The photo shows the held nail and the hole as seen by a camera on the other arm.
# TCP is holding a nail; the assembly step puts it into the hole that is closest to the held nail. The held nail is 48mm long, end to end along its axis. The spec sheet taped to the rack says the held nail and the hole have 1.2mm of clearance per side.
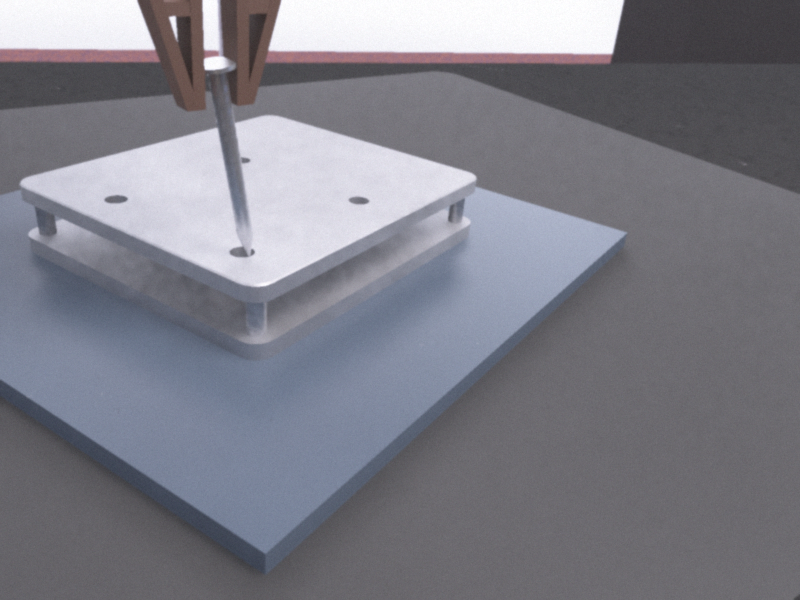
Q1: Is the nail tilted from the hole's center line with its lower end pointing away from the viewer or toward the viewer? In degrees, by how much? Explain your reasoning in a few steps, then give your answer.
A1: If it were straight, the nail would be seen about 64° from end-on
It's seen about 60° from end-on
Its rear end leans 64 - 60 = 4° toward the viewer, so its lower end points away from the viewer
Answer: away, 4°

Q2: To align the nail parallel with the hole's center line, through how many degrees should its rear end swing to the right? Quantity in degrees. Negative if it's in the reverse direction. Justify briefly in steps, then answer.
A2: Lower end at (249, 255)
30 mm back along its center line: (229, 142)
If it were straight, that would be at (246, 138)
The difference has a component of 17.6 px to the left
At about 4.47 px/mm, that's 17.6 / 4.47 = 3.9 mm
Its rear end leans asin(3.9 / 30) = 7° that way, so its lower end points to the right
Answer: 7

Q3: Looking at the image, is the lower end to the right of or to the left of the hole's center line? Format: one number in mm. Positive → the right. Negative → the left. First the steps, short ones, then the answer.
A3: Lower end at (249, 255), hole at (242, 252)
Gap along the axis ≈ 0.2 mm
Pushed straight in, it lands at (249, 256)
Its miss has a component of 6.7 px to the right
Scale that way ≈ 4.07 px/mm
Offset = 6.7 / 4.07 = 1.6 mm
Answer: 1.6

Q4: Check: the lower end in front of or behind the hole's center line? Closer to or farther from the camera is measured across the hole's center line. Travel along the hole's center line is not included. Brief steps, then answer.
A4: Lower end at (249, 255), hole at (242, 252)
Gap along the axis ≈ 0.2 mm
Pushed straight in, it lands at (249, 256)
Its miss has a component of 4.2 px toward the viewer
Scale that way ≈ 1.76 px/mm
Offset = 4.2 / 1.76 = 2.4 mm
Answer: in front

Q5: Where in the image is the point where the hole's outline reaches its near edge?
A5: (242, 257)

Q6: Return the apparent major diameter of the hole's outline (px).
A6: 26 px

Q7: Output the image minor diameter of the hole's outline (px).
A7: 11 px

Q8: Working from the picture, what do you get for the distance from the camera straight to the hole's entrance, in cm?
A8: 19.3 cm

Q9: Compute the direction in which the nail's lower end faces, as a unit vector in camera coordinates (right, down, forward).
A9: [0.04, 0.82, 0.57]
